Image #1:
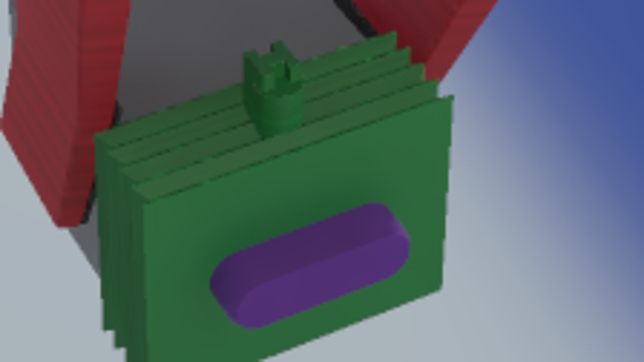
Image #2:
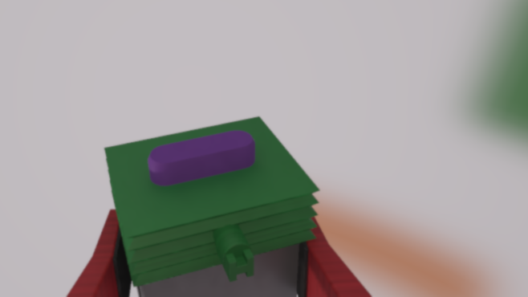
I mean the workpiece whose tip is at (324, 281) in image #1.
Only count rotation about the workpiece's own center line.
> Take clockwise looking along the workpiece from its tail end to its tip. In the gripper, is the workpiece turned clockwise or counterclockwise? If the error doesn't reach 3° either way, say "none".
clockwise

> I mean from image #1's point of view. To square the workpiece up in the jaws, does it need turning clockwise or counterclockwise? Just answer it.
clockwise

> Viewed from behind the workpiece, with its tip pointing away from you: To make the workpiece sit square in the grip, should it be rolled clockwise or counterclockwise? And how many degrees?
counterclockwise, 15°

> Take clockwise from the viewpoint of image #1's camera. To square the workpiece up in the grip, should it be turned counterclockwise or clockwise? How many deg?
clockwise, 15°
